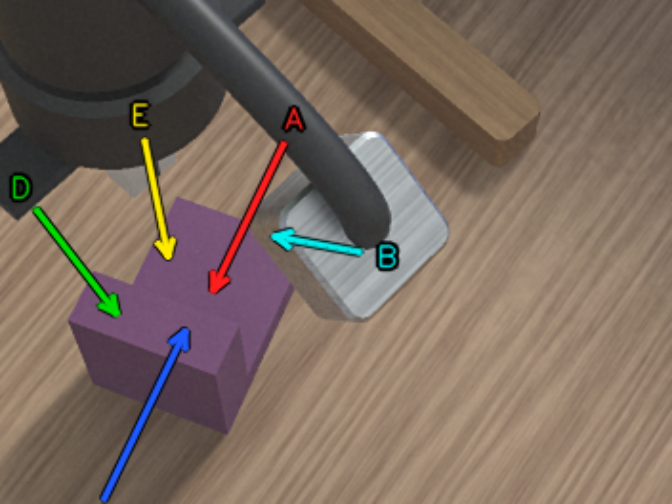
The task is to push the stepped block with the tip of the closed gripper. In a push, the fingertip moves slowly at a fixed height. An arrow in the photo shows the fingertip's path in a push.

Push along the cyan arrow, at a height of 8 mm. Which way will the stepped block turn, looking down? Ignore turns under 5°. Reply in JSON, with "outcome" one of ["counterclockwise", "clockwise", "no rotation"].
{"outcome": "counterclockwise"}
